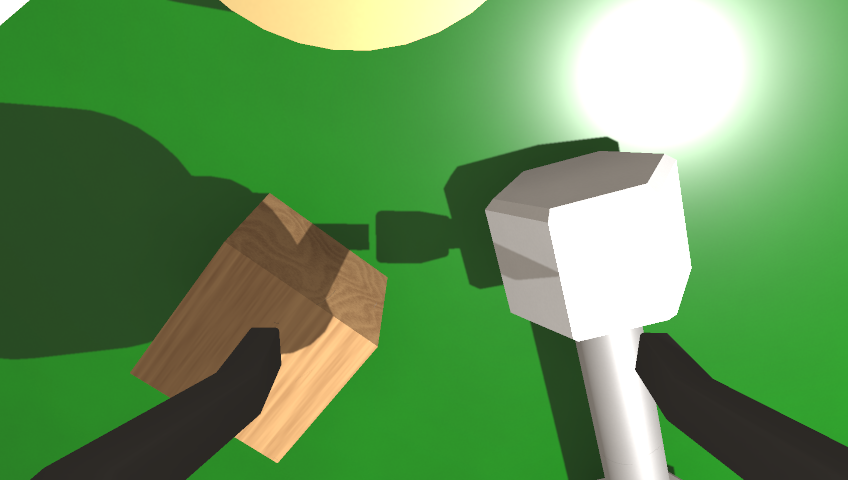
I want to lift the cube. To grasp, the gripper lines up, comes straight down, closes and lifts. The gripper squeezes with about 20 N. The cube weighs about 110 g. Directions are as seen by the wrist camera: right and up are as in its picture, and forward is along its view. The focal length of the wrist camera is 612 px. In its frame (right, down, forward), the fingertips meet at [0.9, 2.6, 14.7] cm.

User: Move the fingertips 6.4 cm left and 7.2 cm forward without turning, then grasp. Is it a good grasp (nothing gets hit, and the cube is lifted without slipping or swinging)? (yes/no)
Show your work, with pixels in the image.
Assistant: Open fingertips: [148, 313] and [388, 316]
Their height above the table: 2.6 cm
Way in: clear.
The fingers overlap it by 3.0 cm from their tips.
Width at the pads: 7.6 cm
Once gripped, the pads press on it about 15° from head-on.
Weight: about 110 g
Center of mass: [273, 319], 0.1 cm horizontally from the middle of where it's gripped
The pads can hold that.
Answer: yes
